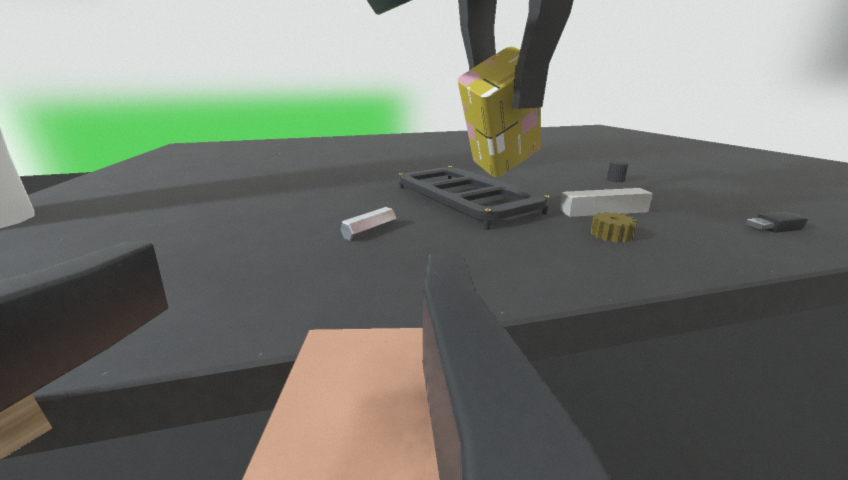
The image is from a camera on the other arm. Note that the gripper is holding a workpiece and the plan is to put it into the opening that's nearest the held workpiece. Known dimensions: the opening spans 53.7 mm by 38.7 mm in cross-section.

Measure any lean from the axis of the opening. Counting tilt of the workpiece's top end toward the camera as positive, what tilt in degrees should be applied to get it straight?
-33°
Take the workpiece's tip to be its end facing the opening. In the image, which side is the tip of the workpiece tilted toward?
Right
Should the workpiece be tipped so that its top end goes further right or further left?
right
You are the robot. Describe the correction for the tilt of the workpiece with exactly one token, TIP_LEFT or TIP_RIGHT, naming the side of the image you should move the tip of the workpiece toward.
TIP_LEFT
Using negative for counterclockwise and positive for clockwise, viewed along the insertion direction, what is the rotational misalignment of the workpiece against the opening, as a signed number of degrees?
+4°
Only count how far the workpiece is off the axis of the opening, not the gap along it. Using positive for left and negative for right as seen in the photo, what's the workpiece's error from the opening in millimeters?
-6.6 mm
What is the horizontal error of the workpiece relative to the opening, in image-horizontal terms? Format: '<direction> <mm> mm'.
right 6.6 mm
